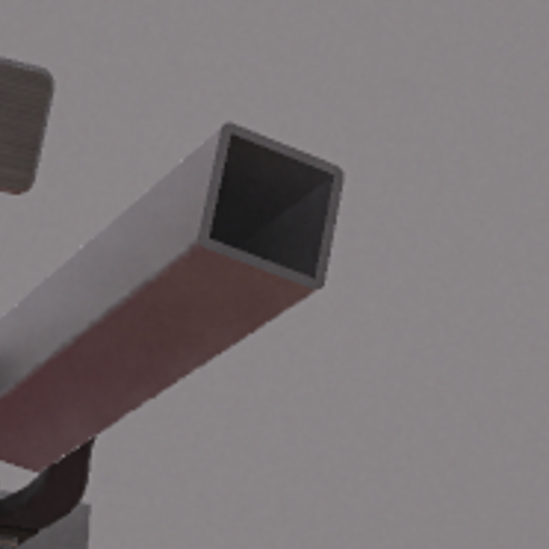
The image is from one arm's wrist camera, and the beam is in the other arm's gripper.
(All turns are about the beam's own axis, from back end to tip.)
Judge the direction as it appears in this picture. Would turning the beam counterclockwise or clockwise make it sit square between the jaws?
Counterclockwise

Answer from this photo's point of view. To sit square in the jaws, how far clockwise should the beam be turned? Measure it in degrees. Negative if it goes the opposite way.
-9
